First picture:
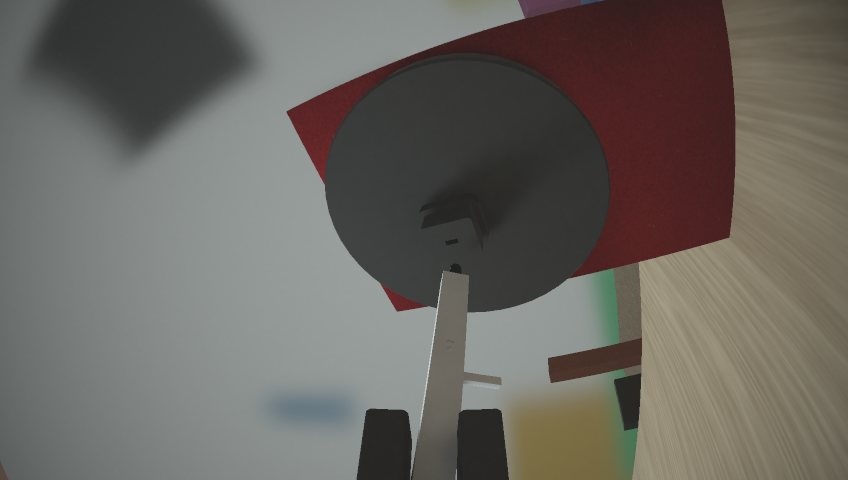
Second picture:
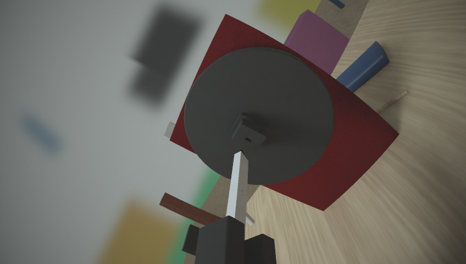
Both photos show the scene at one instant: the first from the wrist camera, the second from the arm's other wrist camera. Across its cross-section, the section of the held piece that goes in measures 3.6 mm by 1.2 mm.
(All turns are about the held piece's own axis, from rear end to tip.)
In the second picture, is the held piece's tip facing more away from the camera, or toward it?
Away
